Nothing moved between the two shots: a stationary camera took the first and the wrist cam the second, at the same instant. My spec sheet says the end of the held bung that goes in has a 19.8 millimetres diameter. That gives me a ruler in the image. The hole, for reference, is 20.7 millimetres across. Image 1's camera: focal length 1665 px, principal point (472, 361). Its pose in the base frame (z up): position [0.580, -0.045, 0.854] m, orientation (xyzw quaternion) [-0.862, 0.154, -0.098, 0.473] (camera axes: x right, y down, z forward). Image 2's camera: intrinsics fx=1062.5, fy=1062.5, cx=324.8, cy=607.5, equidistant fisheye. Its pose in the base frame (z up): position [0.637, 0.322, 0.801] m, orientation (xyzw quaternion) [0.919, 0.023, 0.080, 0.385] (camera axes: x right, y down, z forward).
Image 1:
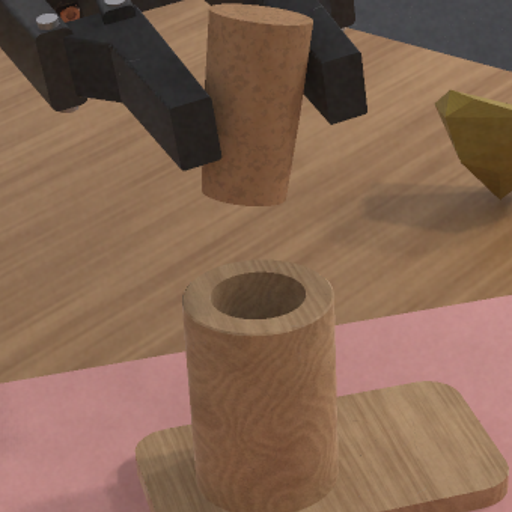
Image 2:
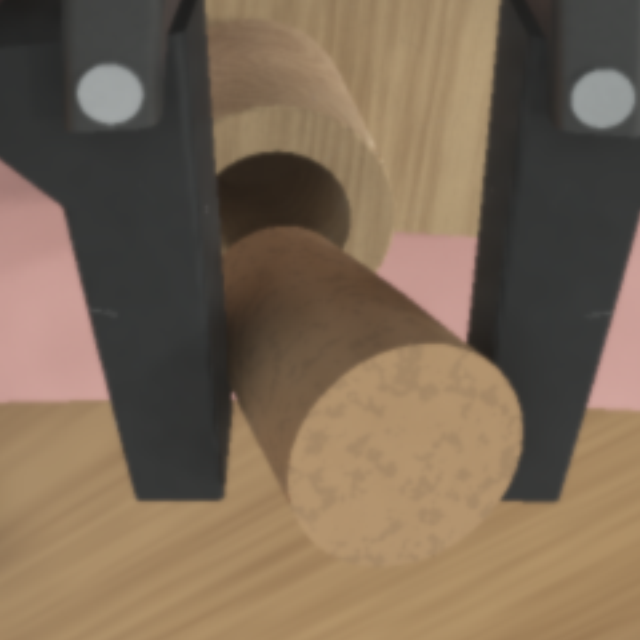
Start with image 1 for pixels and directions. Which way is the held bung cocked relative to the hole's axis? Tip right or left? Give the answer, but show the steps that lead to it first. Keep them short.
Tip at (243, 194)
30 mm back along its center line: (257, 52)
If it were straight, that would be at (236, 59)
The difference has a component of 21.8 px right
At about 5.0 px/mm, that's 21.8 / 5.0 = 4.4 mm
Its rear end leans asin(4.4 / 30) = 8° that way, so its tip points left
Answer: Left

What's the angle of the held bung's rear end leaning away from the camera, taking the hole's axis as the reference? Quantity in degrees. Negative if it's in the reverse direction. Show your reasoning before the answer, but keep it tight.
If it were straight, the held bung would be seen about 64° from end-on
It's seen about 75° from end-on
Its rear end leans 75 - 64 = 11° away from the camera, so its tip points toward the camera
Answer: +11

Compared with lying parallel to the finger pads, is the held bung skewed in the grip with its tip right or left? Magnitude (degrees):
19° left

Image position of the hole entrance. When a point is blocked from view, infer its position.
(258, 295)

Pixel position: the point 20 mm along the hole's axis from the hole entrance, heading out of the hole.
(253, 212)

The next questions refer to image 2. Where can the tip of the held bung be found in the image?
(278, 301)

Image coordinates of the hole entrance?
(273, 223)

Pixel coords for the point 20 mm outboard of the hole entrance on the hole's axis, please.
(288, 295)

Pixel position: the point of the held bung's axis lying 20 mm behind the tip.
(338, 373)

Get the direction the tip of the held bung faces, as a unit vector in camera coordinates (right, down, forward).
[-0.32, -0.58, 0.75]

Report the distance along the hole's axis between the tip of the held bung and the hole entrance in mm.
24.0 mm

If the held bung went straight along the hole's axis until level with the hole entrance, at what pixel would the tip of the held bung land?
(261, 214)

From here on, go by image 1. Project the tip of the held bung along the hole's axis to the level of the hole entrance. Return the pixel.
(249, 293)

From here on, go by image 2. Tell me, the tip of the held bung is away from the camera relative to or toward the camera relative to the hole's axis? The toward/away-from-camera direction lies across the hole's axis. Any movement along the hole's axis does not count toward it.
Toward

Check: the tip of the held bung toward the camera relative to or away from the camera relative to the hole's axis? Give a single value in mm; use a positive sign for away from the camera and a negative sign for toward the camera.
-1.7
